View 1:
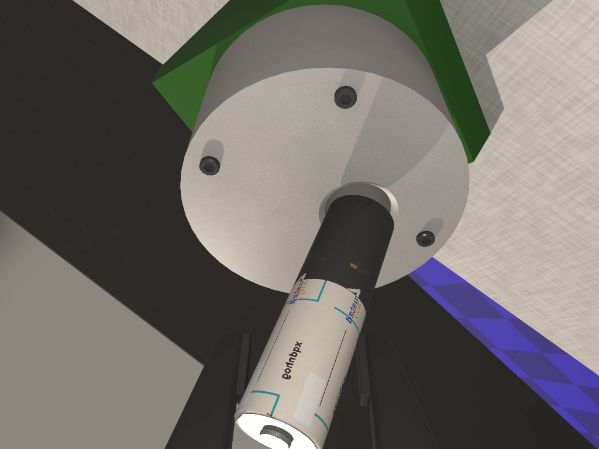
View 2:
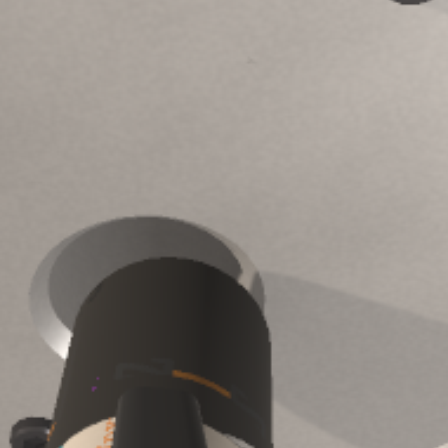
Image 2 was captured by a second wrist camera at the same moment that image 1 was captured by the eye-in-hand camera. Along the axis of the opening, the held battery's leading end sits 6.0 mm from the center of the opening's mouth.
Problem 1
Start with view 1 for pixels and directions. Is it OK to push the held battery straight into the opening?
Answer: Not yet. Swing the held battery's tail end 20° right and 3° toward the camera, pivoting on its tip. Shift the held battery 0.6 mm left and 2.5 mm away from the camera. Then guide it straight in.
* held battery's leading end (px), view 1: (360, 219)
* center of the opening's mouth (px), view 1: (358, 213)
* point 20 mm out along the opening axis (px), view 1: (363, 257)
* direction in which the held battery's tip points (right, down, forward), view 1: [0.34, -0.69, 0.63]
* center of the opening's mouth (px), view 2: (146, 303)
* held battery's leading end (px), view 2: (171, 346)
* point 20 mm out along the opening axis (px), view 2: (146, 447)
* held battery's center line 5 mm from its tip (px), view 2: (168, 368)
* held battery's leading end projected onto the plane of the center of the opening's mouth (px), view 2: (170, 306)
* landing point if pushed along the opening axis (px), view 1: (359, 207)
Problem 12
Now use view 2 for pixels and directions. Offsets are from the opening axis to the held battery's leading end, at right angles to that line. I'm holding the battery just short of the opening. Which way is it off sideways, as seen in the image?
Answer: Right.
